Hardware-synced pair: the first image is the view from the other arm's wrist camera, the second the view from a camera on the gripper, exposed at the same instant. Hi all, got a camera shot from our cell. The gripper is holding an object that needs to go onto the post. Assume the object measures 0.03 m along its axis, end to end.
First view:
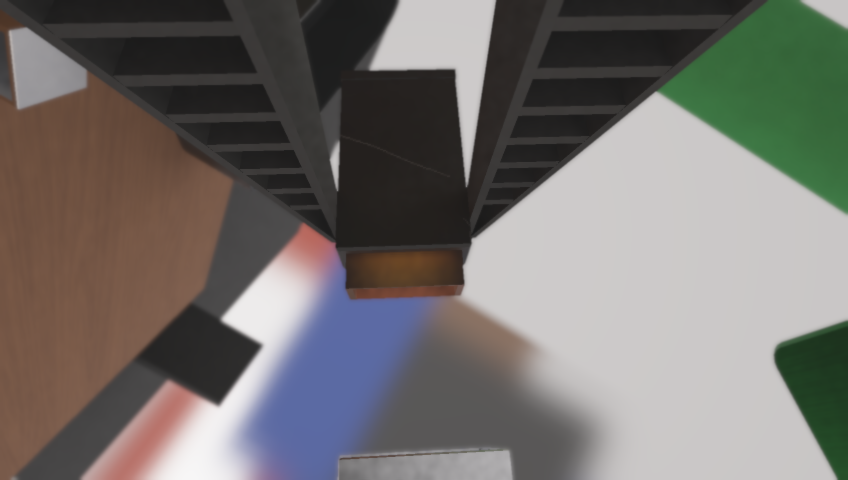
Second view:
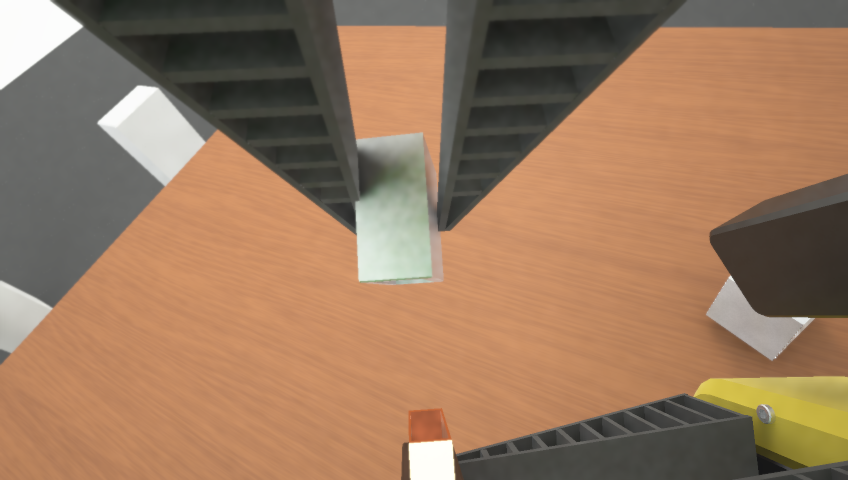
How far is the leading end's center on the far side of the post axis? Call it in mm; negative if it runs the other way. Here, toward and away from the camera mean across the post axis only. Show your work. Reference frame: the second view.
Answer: The second view: leading end at (407, 282), post at (427, 423)
The first view: leading end at (420, 452), post at (405, 292)
Let g be the gap along the axis, d the offset away from the second view's camera, and s the offset to the right in the second view
s ≈ -2.6 mm
In the second view it looks 30.5 mm out along the axis: 0.96 g + 0.26 d = 30.5
In the first view it looks 1.9 mm across the axis (right is positive): -1.0 d + 0.02 s = 1.9
Solving: g = 32.3 mm, d = -2.0 mm
=> -2.0
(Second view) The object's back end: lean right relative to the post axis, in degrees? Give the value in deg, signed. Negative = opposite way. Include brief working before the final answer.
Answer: Leading end at (407, 282)
20 mm back along its center line: (402, 198)
If it were straight, that would be at (402, 198)
The difference has a component of 0.0 px right
At about 4.19 px/mm, that's 0.0 / 4.19 = 0.0 mm
Its back end leans asin(0.0 / 20) = 0° that way
=> 0
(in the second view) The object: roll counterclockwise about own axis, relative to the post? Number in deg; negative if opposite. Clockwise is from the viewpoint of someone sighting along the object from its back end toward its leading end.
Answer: -9
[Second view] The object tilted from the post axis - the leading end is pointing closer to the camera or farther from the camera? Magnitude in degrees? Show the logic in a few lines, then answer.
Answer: If it were straight, the object would be seen about 92° from end-on
It's seen about 92° from end-on
Its back end leans 92 - 92 = 0°
=> 0°
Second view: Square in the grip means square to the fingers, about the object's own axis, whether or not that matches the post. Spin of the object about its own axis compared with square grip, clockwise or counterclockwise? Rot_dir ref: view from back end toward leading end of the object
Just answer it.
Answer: Clockwise
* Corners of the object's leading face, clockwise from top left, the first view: (338, 455), (485, 447), (509, 448), (339, 458)
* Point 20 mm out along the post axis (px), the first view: (408, 386)
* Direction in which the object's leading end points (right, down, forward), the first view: [-0.04, -0.91, 0.41]
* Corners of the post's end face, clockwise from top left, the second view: (408, 410), (441, 408), (451, 440), (408, 443)
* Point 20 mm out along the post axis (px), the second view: (421, 333)
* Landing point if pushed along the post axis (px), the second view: (415, 426)
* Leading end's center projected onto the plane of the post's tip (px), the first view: (413, 295)
